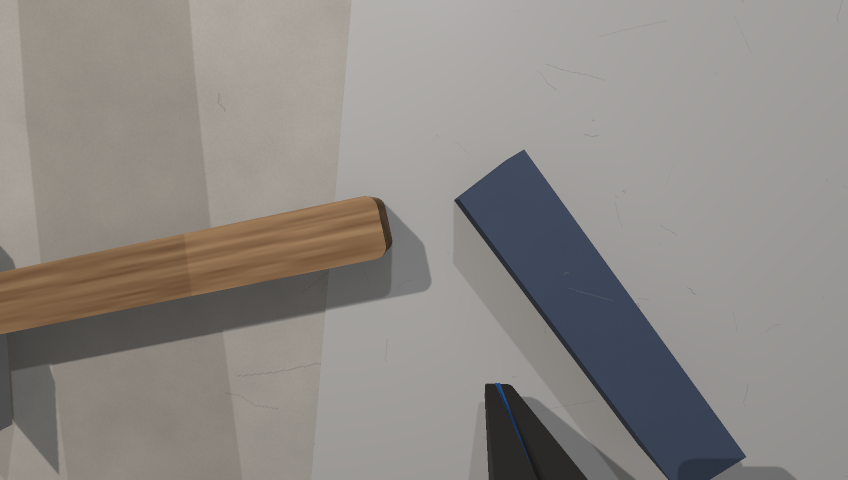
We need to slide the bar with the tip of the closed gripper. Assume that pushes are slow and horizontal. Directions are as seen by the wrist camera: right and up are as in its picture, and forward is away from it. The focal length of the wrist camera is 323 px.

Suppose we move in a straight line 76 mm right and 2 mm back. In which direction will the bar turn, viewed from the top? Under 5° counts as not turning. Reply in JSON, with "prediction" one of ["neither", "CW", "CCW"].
{"prediction": "CCW"}

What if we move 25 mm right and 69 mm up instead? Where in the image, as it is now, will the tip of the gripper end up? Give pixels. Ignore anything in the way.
[560, 210]

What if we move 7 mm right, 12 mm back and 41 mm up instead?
[525, 286]

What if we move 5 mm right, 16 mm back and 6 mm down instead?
[521, 426]
